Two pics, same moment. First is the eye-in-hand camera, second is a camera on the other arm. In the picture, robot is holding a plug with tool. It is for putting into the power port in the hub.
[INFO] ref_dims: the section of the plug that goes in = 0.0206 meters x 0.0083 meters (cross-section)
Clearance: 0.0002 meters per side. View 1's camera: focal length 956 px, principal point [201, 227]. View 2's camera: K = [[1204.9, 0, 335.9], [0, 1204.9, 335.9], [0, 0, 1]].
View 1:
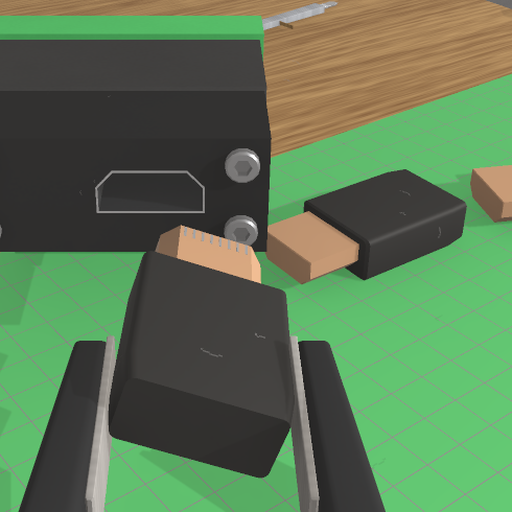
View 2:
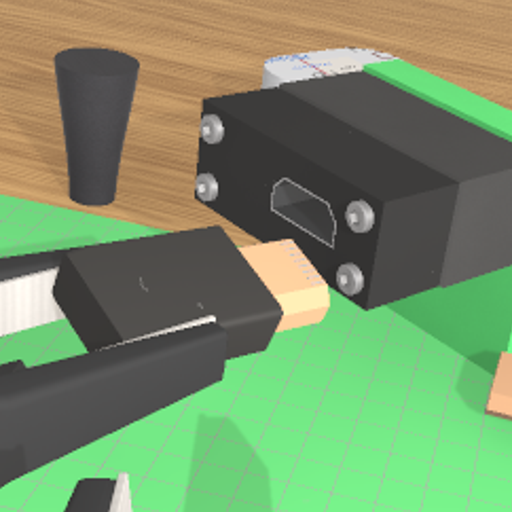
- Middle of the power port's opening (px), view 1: [150, 192]
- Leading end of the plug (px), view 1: [209, 253]
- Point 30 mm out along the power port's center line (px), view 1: [142, 276]
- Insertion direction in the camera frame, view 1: [0.00, -0.52, 0.86]
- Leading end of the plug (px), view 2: [303, 275]
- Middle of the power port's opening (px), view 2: [303, 209]
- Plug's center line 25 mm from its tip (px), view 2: [209, 293]
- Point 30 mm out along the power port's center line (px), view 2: [195, 236]
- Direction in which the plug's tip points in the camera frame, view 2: [0.75, -0.19, 0.63]
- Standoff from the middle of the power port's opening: 8.8 mm
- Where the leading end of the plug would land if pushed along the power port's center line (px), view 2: [333, 266]
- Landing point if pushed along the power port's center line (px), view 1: [209, 229]
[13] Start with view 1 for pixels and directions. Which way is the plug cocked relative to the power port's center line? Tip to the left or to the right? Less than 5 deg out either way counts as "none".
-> none
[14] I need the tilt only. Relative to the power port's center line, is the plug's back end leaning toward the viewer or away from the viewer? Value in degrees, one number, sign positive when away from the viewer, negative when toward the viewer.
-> -3
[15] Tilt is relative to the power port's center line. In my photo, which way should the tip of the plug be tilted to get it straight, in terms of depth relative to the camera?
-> Toward the camera
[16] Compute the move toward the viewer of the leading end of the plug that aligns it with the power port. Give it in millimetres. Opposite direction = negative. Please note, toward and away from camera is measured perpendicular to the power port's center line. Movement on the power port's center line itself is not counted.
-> 8.3
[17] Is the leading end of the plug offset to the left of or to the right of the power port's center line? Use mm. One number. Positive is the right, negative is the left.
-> 12.2
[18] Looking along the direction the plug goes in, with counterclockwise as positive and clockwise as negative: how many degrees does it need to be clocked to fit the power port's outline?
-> 18°
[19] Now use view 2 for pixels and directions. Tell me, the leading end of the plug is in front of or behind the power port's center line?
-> In front
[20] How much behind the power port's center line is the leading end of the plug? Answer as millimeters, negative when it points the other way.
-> -4.8
